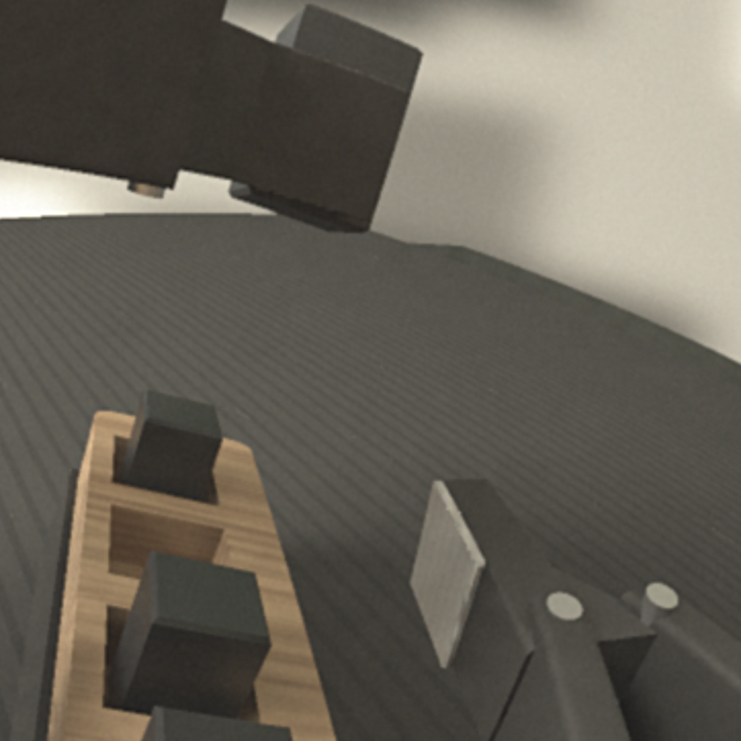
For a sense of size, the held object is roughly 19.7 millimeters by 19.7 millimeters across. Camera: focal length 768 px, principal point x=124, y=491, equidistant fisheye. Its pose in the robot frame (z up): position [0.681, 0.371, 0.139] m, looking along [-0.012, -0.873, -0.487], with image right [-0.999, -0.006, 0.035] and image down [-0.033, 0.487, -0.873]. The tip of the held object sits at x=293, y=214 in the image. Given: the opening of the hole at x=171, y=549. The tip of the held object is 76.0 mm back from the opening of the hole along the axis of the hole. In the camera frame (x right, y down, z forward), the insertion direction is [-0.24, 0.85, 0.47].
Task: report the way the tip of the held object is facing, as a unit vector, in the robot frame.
[0.25, 0.17, -0.95]
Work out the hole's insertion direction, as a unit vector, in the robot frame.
[0.21, 0.00, -0.98]
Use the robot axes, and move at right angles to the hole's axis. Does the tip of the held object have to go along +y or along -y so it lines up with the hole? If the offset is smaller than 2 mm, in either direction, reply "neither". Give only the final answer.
-y
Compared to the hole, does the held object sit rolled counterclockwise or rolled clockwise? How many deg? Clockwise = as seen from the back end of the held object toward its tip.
clockwise, 1°
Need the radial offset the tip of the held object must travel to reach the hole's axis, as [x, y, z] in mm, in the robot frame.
[-1.6, -15.7, -0.3]
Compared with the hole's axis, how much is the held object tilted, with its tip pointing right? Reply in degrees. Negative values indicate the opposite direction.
0
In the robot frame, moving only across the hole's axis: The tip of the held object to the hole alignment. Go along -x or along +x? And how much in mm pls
-x, 2 mm
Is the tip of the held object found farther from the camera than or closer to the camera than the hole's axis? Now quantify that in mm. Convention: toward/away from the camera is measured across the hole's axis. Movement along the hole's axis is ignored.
closer, 16 mm
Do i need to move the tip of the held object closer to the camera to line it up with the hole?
no
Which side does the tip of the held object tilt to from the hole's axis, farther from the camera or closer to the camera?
closer
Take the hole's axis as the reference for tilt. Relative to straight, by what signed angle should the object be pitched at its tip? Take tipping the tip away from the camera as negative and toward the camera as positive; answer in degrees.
-10°
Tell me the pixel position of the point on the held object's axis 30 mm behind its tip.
x=344, y=47
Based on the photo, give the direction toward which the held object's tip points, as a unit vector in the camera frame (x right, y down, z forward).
[-0.28, 0.90, 0.32]
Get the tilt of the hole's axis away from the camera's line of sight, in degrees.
59°
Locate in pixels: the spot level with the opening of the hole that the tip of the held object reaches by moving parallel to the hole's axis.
x=167, y=591
